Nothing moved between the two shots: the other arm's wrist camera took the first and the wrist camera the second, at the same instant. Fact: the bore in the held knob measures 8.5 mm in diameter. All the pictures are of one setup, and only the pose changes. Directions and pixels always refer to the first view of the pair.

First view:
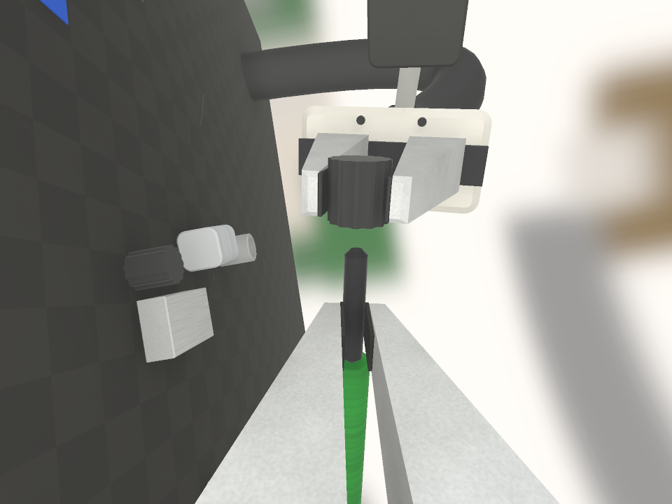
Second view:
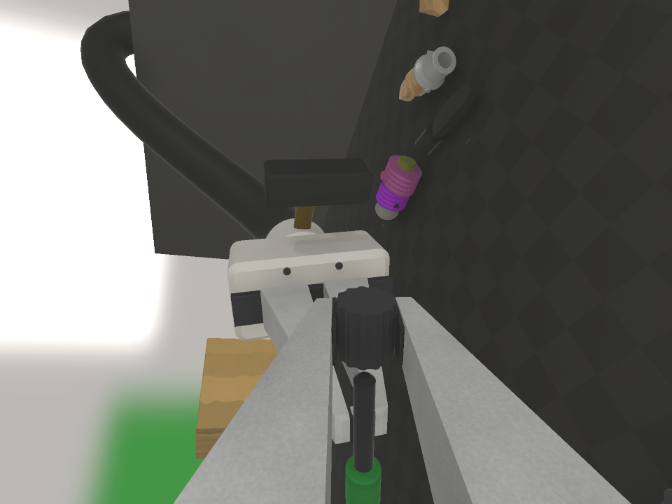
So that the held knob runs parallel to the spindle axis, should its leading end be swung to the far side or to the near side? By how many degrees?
0°
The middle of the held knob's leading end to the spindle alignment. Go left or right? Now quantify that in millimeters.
0.0 mm

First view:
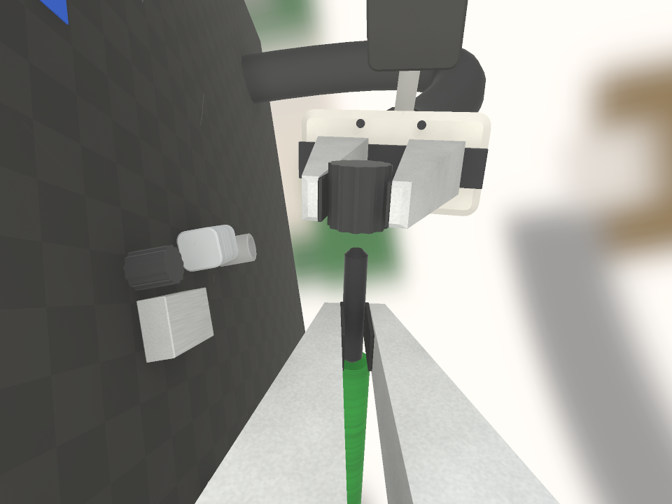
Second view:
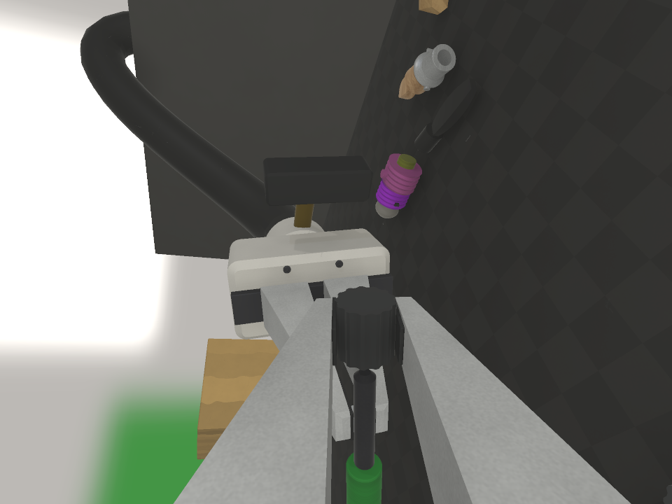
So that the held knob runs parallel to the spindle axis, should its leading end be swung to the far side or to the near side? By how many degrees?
0°
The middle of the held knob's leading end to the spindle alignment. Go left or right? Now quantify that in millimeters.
0.0 mm

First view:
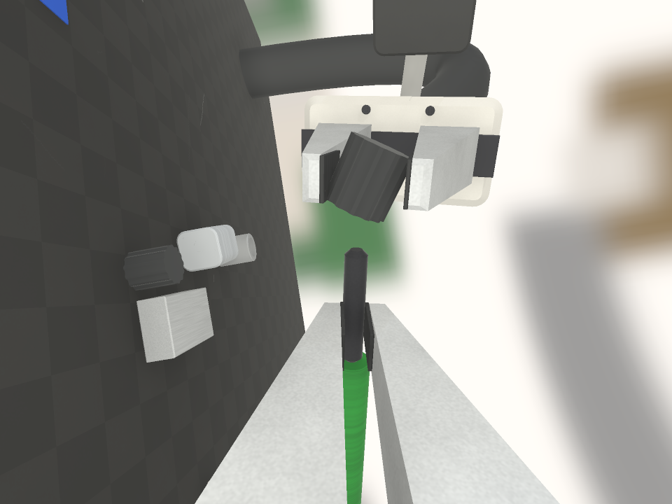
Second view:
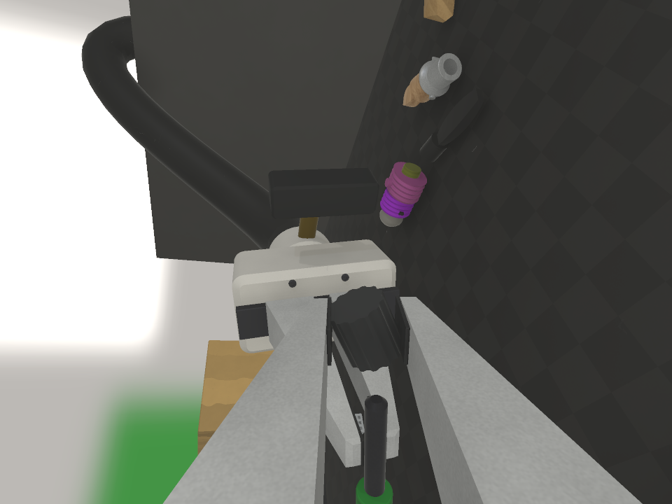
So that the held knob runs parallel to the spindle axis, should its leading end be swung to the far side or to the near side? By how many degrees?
near side, 1°
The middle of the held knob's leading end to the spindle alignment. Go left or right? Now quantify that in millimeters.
right, 1.2 mm

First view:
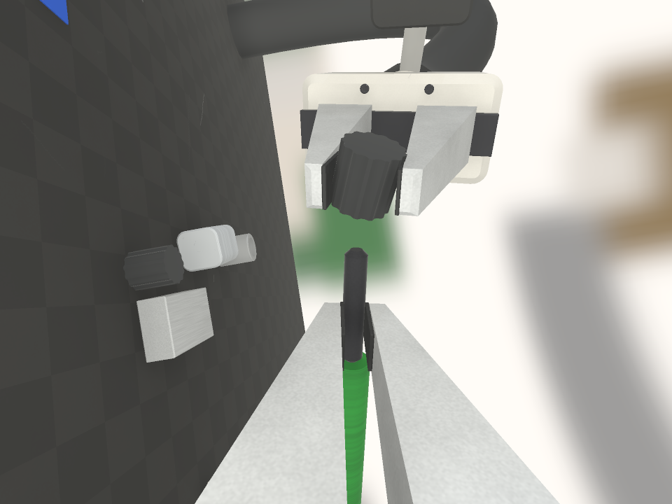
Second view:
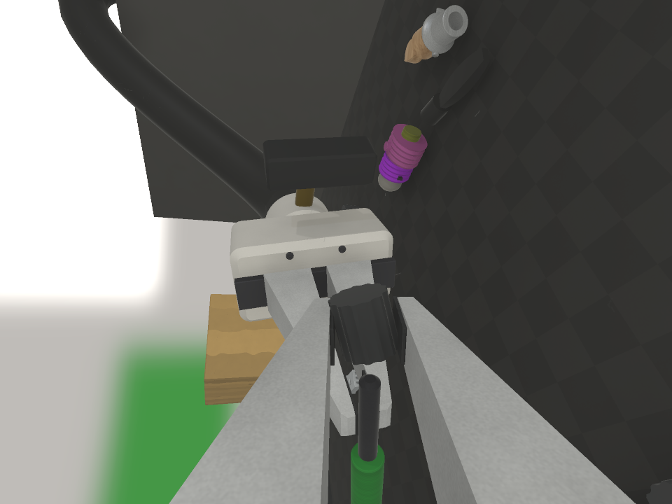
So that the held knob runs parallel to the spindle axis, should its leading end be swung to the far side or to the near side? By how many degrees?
near side, 18°
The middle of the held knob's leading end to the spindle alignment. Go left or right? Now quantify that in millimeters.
left, 0.2 mm
